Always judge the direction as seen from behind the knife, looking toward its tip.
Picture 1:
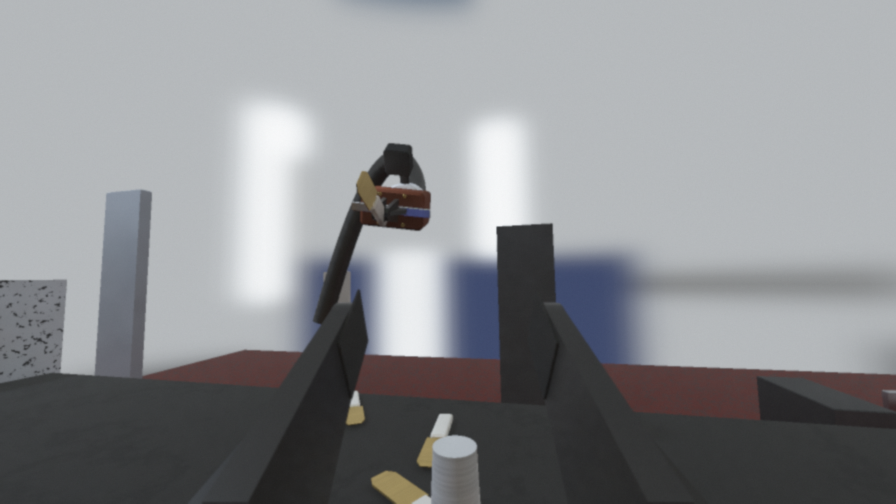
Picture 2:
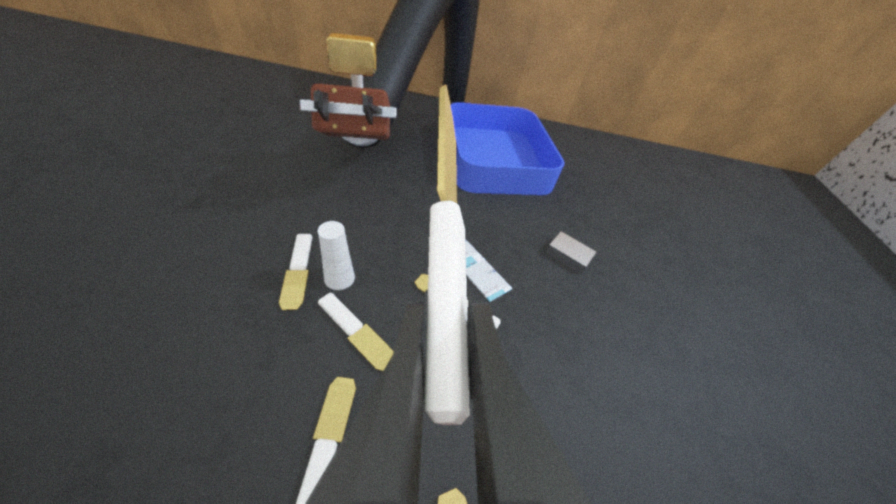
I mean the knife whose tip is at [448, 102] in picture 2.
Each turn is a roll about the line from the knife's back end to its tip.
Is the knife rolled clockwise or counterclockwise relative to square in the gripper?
counterclockwise

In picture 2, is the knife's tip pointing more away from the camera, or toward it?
away

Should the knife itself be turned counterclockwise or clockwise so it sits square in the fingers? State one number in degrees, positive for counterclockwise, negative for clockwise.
-10
